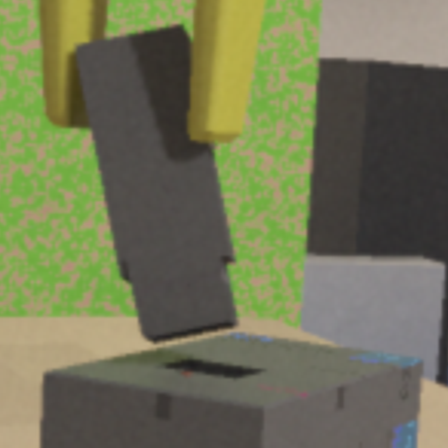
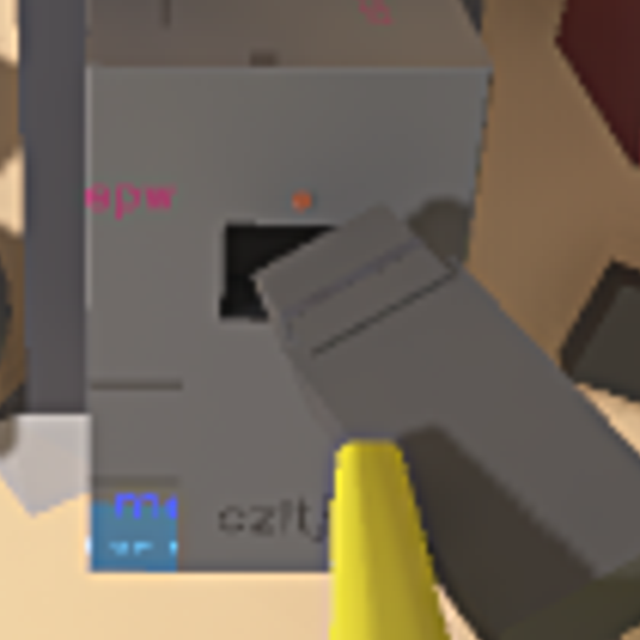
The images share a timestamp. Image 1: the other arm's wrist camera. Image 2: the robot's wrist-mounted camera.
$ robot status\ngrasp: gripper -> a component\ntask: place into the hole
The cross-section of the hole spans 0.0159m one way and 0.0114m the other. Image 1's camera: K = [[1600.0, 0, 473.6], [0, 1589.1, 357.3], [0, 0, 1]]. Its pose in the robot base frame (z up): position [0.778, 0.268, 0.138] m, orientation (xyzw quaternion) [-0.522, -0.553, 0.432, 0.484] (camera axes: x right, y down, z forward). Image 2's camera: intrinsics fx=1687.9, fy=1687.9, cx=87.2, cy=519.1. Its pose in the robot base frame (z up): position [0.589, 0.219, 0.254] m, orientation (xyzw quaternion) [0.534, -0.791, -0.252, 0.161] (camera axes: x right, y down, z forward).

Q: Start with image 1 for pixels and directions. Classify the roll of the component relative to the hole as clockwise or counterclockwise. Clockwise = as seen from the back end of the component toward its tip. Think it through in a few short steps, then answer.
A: Across its tip, its midline runs from [149, 341] to [233, 324]
Matched to the hole, that would run from [156, 342] to [227, 323]
So it's rolled about 23° counterclockwise
So: counterclockwise
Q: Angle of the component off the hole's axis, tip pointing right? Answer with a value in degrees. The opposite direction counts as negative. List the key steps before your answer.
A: Tip at [191, 332]
50 mm back along its center line: [136, 53]
If it were straight, that would be at [208, 37]
The difference has a component of 73.8 px left
At about 6.02 px/mm, that's 73.8 / 6.02 = 12.3 mm
Its back end leans asin(12.3 / 50) = 14° that way, so its tip points right
So: 14
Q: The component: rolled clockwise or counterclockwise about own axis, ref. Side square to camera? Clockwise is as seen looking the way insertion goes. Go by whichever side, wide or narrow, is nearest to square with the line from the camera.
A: clockwise
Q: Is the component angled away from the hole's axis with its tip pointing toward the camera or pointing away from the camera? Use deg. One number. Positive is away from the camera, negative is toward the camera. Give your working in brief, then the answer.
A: If it were straight, the component would be seen about 81° from end-on
It's seen about 97° from end-on
Its back end leans 97 - 81 = 16° away from the camera, so its tip points toward the camera
So: -16
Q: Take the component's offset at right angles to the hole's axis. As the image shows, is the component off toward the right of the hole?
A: No
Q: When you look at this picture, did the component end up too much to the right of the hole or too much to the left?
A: left
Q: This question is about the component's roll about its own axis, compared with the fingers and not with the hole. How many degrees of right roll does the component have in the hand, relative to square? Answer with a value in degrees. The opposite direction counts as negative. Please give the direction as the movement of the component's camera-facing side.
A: 22
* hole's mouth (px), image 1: [212, 368]
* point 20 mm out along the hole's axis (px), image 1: [219, 253]
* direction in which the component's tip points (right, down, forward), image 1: [0.21, 0.98, -0.08]
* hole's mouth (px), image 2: [295, 273]
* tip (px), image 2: [329, 274]
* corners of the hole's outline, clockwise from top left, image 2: [224, 223], [374, 224], [365, 320], [219, 320]
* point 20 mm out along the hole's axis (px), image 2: [313, 365]
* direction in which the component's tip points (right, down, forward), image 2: [-0.34, -0.63, 0.70]
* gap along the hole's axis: 6.2 mm
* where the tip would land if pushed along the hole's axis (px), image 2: [323, 248]
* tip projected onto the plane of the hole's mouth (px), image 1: [189, 368]
